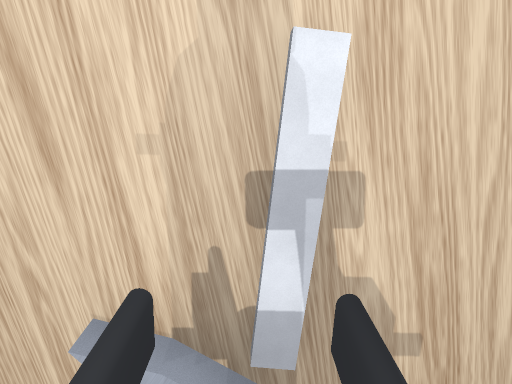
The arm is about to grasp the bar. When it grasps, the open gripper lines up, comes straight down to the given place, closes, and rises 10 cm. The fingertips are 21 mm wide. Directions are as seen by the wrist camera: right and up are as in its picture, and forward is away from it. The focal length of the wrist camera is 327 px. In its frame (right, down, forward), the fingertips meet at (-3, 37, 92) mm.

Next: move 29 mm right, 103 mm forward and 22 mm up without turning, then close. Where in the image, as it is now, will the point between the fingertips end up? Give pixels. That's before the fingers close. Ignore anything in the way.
(299, 216)

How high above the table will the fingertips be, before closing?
5 mm

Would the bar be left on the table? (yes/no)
no
